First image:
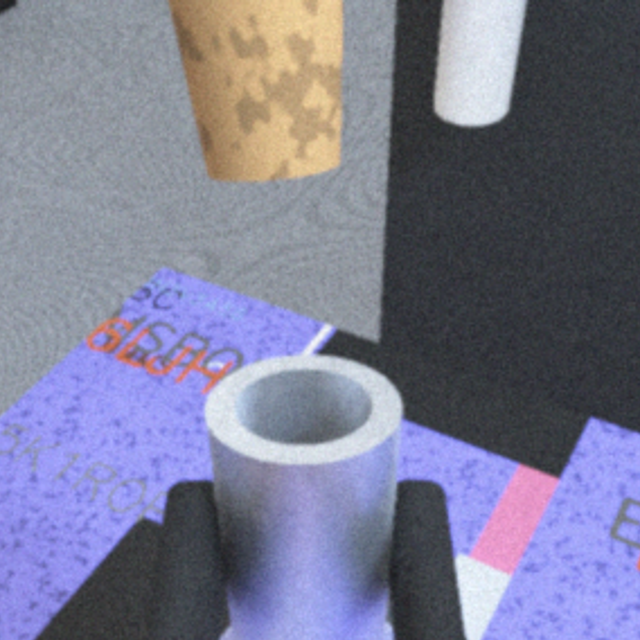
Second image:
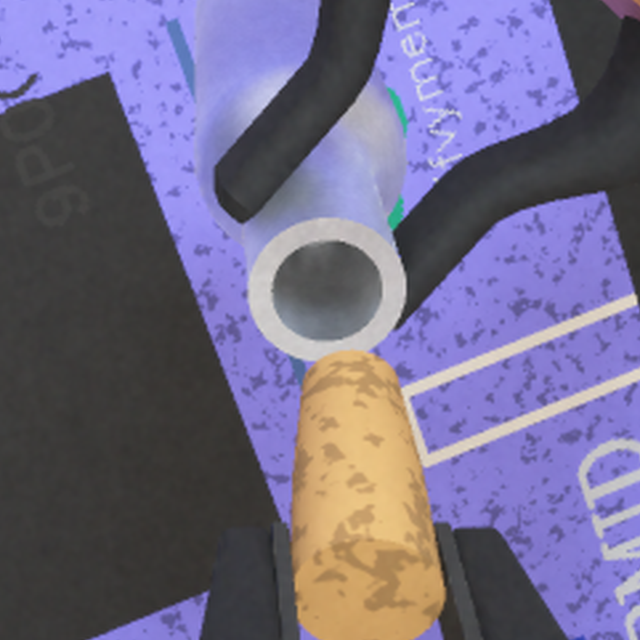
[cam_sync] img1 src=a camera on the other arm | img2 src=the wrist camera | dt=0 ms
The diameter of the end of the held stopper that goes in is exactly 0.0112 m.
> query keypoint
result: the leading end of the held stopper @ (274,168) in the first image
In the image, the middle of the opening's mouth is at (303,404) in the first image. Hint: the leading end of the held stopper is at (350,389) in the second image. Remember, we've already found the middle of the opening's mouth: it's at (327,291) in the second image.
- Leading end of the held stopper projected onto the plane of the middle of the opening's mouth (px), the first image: (283,399)
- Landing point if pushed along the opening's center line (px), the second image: (333,306)
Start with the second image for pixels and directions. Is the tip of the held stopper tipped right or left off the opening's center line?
Right
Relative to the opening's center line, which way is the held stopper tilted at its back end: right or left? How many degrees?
Left, 4°
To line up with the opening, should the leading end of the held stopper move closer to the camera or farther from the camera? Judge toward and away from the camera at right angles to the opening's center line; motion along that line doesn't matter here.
Closer
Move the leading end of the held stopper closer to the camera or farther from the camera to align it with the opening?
Closer
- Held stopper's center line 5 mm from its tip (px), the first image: (265,83)
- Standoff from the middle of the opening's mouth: 18 mm
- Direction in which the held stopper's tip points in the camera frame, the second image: [0.04, -0.52, 0.85]
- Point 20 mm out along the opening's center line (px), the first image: (297,144)
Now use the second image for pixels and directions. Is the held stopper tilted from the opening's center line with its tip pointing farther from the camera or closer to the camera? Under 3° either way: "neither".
Closer
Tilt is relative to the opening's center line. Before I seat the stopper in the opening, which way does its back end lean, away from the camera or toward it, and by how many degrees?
Away from the camera, by 9 degrees.
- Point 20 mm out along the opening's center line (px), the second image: (345,381)
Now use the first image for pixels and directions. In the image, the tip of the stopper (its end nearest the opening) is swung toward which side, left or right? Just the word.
right
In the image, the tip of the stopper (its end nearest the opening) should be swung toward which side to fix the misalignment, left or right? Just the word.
left
